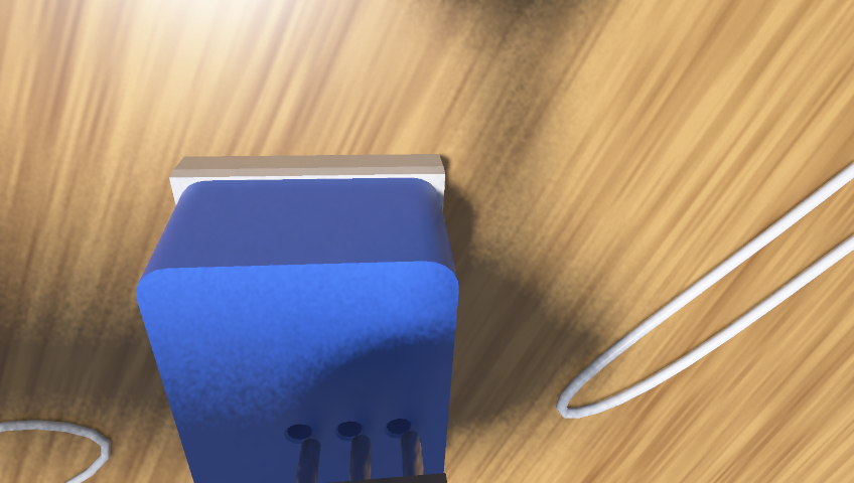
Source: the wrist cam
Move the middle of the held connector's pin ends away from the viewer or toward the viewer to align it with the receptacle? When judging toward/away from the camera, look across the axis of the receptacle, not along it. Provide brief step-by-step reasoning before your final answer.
Leading end at x=360, y=442, receptacle at x=349, y=431
Gap along the axis ≈ 2.0 mm
Pushed straight in, it lands at x=360, y=435
Its miss has a component of 4.6 px away from the viewer
Scale that way ≈ 2.64 px/mm
Offset = 4.6 / 2.64 = 1.7 mm
So: toward
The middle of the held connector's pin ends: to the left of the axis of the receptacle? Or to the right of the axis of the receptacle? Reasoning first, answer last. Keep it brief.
Leading end at x=360, y=442, receptacle at x=349, y=431
Gap along the axis ≈ 2.0 mm
Pushed straight in, it lands at x=360, y=435
Its miss has a component of 11.1 px to the right
Scale that way ≈ 4.13 px/mm
Offset = 11.1 / 4.13 = 2.7 mm
So: right
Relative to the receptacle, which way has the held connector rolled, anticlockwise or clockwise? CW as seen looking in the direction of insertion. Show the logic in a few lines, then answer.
Across its leading end, its midline runs from x=301, y=447 to x=419, y=438
Matched to the receptacle, that would run from x=301, y=445 to x=419, y=439
So it's rolled about 2° anticlockwise
So: anticlockwise
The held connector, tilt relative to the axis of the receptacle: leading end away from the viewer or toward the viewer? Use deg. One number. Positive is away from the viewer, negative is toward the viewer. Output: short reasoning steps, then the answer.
Leading end at x=360, y=442
10 mm back along its center line: x=360, y=472
If it were straight, that would be at x=361, y=479
The difference has a component of 6.2 px toward the viewer
At about 2.65 px/mm, that's 6.2 / 2.65 = 2.3 mm
Its tail end leans asin(2.3 / 10) = 13° that way, so its leading end points away from the viewer
So: 13
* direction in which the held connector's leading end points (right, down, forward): [-0.09, -0.36, 0.93]
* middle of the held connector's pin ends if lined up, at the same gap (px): x=349, y=438
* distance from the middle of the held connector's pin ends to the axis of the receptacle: 3.2 mm
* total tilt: 14 degrees
